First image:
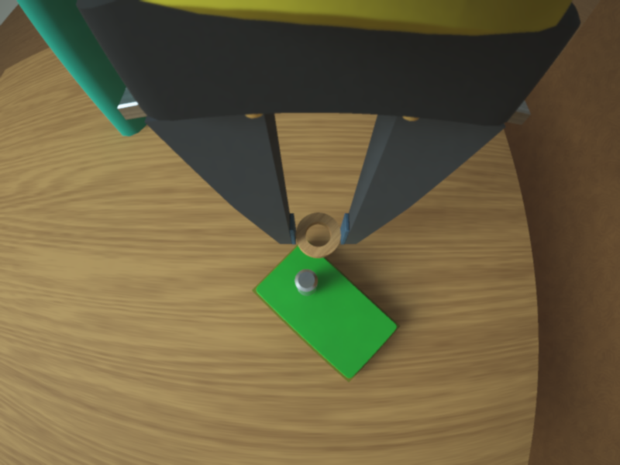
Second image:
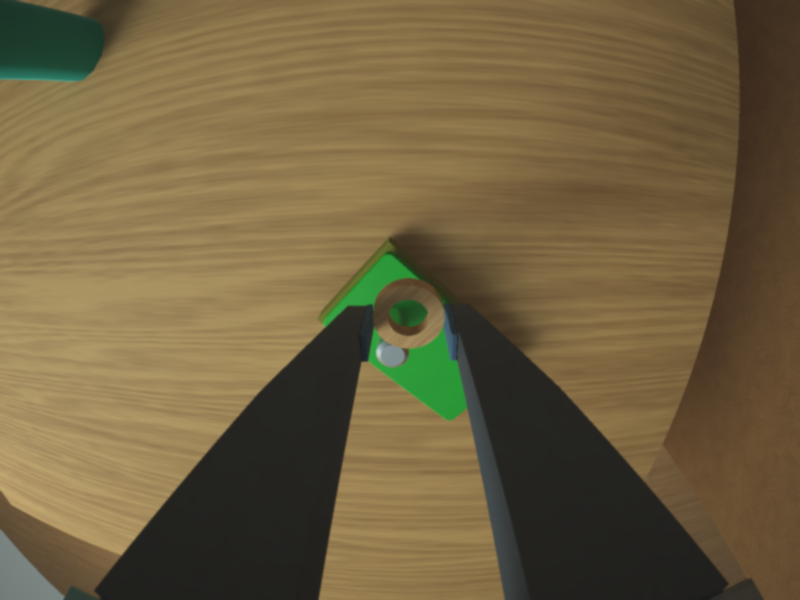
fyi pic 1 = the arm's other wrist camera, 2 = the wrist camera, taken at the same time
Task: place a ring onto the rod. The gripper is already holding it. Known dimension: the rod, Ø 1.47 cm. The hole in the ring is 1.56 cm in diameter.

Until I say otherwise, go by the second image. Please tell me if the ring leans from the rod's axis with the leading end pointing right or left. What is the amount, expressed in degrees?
0.0 degrees
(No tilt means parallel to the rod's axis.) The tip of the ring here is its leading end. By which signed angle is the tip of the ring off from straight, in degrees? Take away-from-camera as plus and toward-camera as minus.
-4.1°
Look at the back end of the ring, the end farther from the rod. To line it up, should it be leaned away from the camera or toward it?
Toward it
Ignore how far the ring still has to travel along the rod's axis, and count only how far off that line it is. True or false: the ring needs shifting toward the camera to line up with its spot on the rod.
False
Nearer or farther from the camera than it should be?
nearer
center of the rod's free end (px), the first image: (306, 279)
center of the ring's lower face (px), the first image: (318, 236)
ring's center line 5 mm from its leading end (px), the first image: (318, 234)
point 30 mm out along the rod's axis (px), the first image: (305, 272)
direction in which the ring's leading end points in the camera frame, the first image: [0.01, 0.21, 0.98]
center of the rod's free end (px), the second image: (392, 355)
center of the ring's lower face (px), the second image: (408, 309)
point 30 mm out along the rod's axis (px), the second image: (390, 395)
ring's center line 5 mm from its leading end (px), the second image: (408, 315)
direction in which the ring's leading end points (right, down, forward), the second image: [0.02, -0.44, 0.90]
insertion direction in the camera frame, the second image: [0.01, -0.38, 0.93]
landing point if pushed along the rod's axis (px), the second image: (408, 300)
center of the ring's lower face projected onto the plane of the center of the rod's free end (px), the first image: (317, 240)
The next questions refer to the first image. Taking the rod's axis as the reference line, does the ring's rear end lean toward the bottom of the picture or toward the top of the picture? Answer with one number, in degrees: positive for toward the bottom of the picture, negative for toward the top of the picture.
+4.1
